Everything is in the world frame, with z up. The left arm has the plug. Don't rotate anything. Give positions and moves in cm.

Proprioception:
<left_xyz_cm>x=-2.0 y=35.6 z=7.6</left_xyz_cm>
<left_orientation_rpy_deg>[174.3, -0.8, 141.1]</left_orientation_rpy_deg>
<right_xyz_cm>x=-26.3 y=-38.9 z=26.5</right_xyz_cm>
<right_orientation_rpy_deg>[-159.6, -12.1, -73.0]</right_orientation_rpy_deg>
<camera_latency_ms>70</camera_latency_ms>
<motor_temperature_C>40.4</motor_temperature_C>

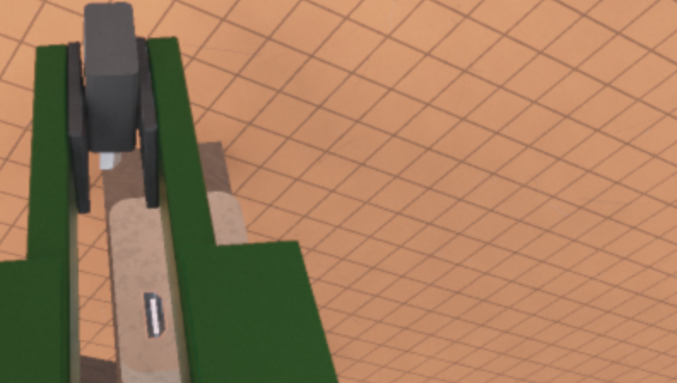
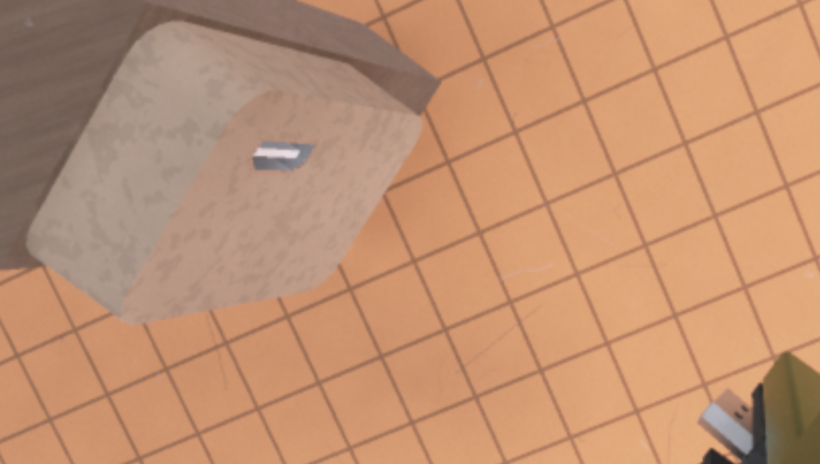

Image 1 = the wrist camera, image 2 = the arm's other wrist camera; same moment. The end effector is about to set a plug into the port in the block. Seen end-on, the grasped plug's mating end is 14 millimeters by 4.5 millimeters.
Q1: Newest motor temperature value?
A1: 40.4 C
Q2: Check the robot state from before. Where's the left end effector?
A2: x=-2.0 y=35.6 z=7.6
